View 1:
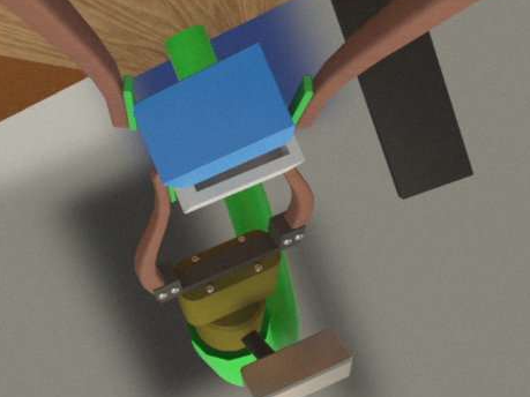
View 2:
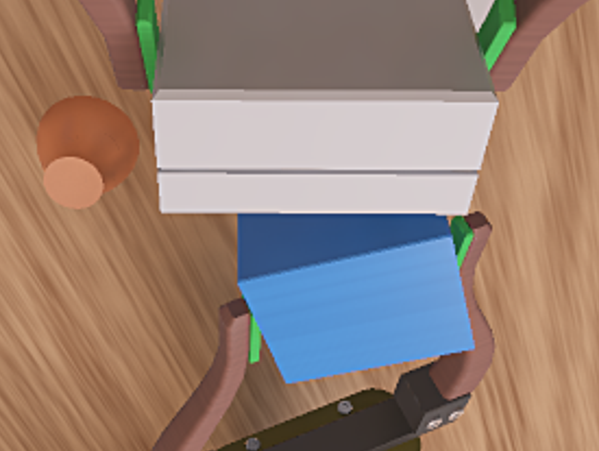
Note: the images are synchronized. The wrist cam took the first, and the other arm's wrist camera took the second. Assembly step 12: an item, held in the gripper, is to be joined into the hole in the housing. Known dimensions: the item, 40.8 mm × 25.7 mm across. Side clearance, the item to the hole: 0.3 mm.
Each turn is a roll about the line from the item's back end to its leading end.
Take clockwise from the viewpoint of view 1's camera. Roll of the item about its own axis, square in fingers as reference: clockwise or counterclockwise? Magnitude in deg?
Counterclockwise, 23°

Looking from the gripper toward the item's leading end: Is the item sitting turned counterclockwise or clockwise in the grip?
Counterclockwise

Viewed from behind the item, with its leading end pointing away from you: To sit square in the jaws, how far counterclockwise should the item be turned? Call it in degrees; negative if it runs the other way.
-23
